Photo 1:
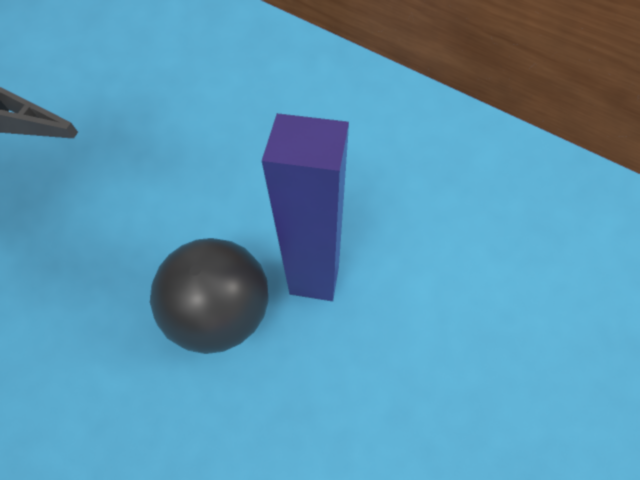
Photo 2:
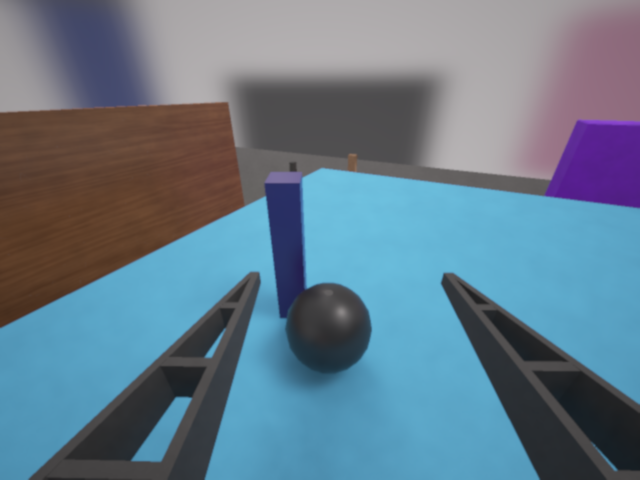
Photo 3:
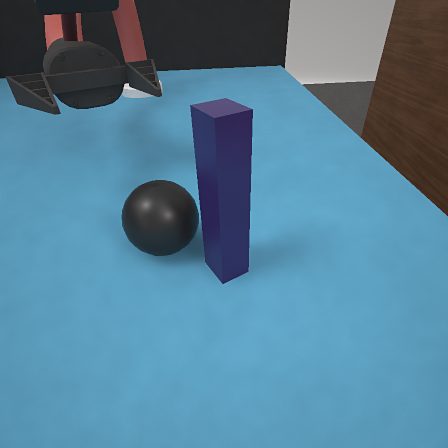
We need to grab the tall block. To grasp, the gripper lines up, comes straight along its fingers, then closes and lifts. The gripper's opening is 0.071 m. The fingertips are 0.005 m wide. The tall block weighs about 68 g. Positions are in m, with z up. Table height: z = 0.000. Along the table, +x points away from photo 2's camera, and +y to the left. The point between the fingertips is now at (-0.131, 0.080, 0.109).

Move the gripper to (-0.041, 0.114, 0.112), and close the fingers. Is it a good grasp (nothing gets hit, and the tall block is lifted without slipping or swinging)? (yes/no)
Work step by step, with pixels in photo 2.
Open fingertips: (236, 193) and (339, 193)
Their height above the table: 0.112 m
Way in: clear.
The fingers overlap it by 0.007 m from their tips.
Width at the pads: 0.022 m
Once gripped, the pads press on it head-on.
Weight: about 68 g
Center of mass: (289, 251)
The pads can hold that.
Answer: yes

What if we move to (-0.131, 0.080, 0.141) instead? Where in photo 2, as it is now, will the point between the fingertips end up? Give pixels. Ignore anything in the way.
(355, 202)

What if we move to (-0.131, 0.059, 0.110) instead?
(403, 276)

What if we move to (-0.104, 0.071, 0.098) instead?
(360, 261)

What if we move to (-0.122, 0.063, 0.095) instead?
(384, 289)
